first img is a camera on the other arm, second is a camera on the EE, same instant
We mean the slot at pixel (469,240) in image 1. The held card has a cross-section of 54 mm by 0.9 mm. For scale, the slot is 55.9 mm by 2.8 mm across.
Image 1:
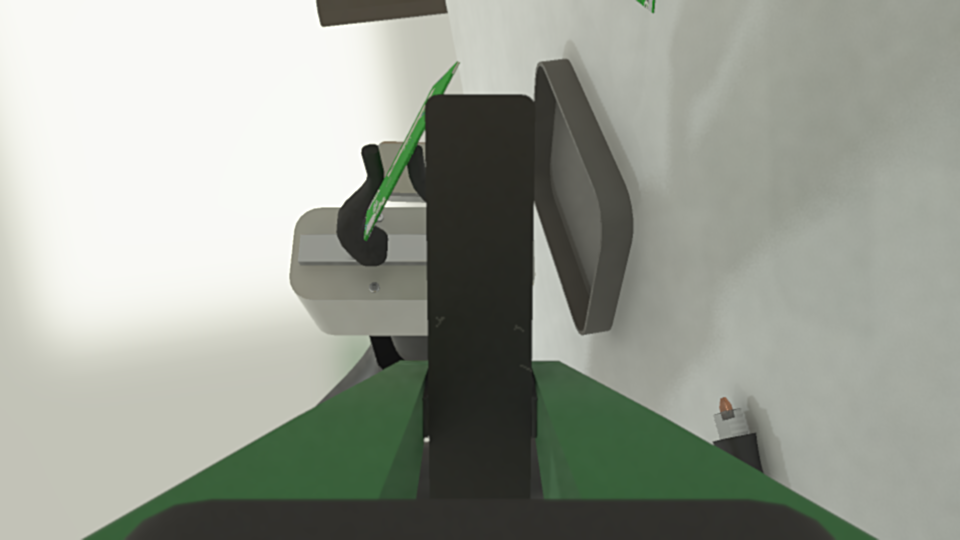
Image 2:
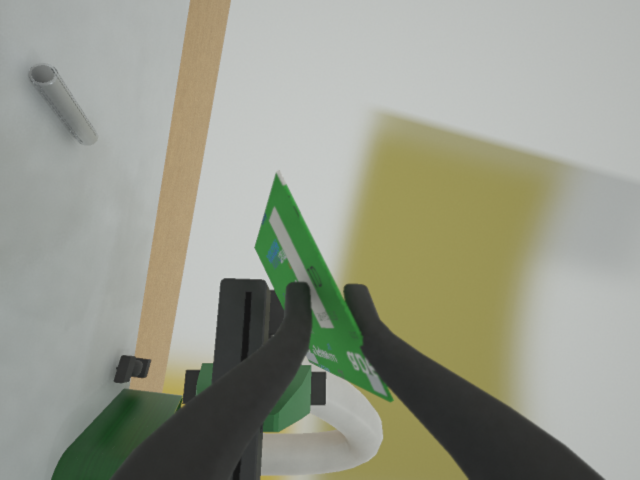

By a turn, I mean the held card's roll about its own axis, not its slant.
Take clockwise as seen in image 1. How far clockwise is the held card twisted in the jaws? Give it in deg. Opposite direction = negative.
+29
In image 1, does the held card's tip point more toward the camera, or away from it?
Toward
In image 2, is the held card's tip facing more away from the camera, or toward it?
Away
